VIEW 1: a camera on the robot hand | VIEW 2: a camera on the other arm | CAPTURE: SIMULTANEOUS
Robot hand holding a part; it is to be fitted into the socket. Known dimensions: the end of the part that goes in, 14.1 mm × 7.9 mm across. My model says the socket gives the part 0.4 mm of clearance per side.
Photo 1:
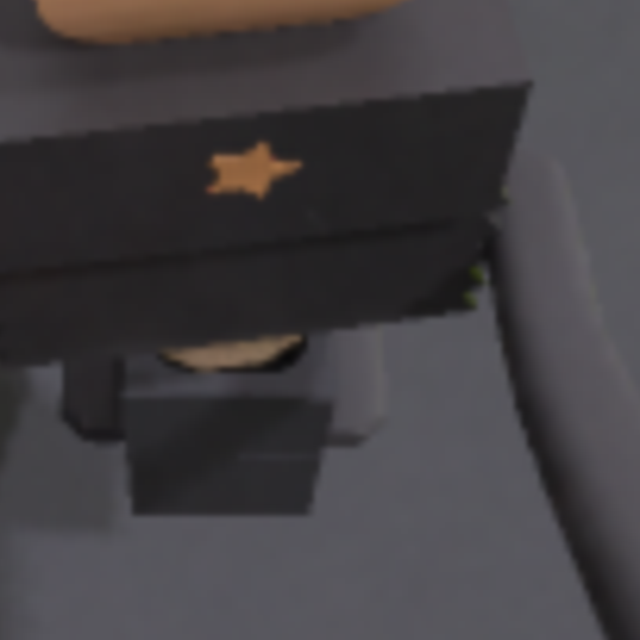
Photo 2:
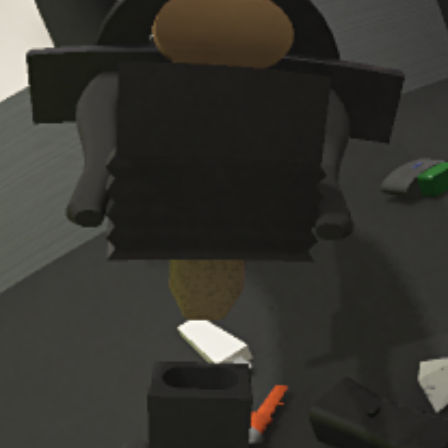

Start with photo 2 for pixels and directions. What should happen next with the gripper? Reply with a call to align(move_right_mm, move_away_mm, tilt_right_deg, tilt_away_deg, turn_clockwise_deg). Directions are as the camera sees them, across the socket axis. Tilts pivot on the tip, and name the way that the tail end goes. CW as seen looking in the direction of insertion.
align(-0.4, -6.1, -1, 1, 8)
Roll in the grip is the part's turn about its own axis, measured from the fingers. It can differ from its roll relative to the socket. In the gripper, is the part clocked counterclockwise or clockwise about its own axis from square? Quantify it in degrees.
Counterclockwise, 8 degrees
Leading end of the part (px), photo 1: [227, 342]
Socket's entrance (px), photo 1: [228, 330]
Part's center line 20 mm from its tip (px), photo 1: [227, 226]
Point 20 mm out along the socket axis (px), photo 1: [235, 227]
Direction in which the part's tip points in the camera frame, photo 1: [-0.04, 0.60, 0.80]
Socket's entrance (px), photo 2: [200, 377]
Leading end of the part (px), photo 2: [204, 315]
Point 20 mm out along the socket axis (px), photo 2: [203, 280]
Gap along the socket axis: 11 mm
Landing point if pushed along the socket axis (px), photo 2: [203, 362]
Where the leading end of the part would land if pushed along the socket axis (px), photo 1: [224, 390]
